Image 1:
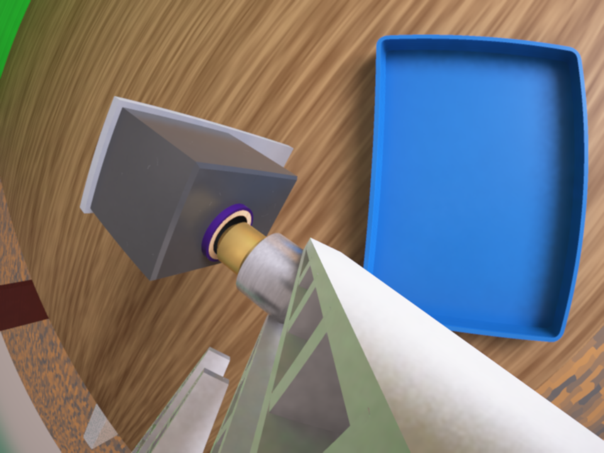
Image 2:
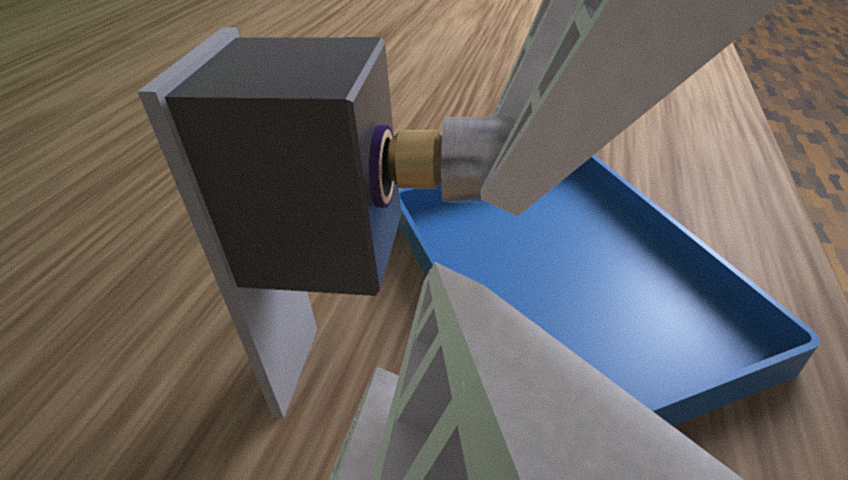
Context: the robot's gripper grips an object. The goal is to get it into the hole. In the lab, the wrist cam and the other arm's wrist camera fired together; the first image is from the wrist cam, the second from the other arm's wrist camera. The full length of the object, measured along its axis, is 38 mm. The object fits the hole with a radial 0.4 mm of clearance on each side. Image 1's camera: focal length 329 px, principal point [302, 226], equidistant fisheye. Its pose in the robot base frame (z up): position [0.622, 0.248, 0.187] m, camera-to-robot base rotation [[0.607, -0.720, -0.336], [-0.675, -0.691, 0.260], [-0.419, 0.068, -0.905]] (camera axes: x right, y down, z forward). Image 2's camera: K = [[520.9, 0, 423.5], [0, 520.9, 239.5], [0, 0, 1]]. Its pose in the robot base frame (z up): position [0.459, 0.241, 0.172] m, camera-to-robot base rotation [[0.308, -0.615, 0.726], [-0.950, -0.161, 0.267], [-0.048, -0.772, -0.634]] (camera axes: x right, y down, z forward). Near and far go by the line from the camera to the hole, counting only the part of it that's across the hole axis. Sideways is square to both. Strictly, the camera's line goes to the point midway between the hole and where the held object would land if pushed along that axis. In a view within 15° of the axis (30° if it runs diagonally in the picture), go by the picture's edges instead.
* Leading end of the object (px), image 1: [229, 238]
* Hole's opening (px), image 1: [230, 235]
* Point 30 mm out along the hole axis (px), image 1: [299, 290]
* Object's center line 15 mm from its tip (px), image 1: [263, 264]
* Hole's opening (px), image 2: [387, 167]
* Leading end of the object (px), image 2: [391, 159]
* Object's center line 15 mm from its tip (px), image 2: [448, 160]
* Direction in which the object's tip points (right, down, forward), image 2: [-0.99, -0.03, 0.11]
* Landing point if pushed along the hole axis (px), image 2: [386, 159]
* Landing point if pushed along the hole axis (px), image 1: [226, 236]
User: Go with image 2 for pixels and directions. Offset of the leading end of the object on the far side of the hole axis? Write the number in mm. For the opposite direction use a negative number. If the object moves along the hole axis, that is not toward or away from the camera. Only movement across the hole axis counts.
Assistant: -1.3
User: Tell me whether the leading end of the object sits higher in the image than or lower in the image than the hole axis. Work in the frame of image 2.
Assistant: Higher
